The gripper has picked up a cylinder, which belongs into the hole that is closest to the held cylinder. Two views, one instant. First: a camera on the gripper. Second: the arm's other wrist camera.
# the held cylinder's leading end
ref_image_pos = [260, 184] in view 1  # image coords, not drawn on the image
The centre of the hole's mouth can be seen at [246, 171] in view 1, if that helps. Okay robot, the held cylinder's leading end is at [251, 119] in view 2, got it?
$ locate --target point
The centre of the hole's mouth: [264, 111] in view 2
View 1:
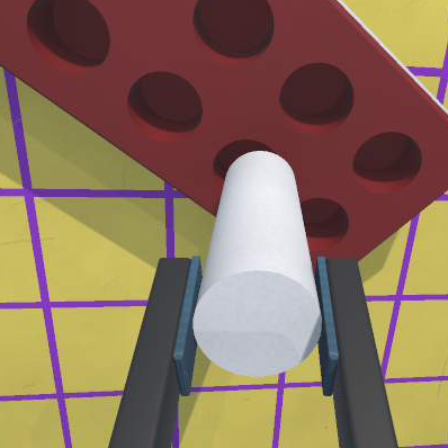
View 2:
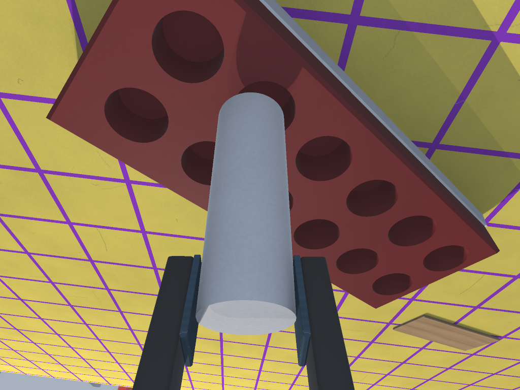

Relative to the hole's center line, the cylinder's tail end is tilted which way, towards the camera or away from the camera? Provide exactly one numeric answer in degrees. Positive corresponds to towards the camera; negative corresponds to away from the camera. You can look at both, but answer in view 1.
+9

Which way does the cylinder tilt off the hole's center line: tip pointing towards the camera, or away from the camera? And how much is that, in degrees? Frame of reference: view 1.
9° away

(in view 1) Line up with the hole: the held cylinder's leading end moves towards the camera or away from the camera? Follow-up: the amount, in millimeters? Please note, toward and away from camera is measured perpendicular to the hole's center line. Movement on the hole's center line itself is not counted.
0.5 mm towards

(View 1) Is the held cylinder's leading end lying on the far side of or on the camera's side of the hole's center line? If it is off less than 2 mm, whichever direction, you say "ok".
ok

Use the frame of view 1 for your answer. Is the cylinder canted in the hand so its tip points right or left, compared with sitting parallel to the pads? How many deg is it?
0°

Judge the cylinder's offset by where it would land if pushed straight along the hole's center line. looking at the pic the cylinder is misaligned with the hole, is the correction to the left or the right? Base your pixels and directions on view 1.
to the left
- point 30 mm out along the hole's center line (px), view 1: [242, 228]
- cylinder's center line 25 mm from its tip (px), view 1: [259, 222]
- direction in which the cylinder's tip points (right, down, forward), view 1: [-0.02, -0.35, 0.94]
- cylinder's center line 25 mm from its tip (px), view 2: [249, 180]
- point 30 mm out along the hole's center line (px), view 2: [265, 167]
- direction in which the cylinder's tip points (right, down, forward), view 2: [0.00, -0.78, 0.62]
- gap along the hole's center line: 7.0 mm
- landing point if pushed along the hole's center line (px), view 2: [251, 108]
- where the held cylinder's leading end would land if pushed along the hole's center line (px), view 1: [260, 173]

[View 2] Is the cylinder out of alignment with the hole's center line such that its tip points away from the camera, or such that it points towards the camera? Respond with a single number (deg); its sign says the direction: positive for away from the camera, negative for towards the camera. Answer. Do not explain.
-9

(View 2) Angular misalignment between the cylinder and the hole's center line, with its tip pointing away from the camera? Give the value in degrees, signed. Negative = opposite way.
-9
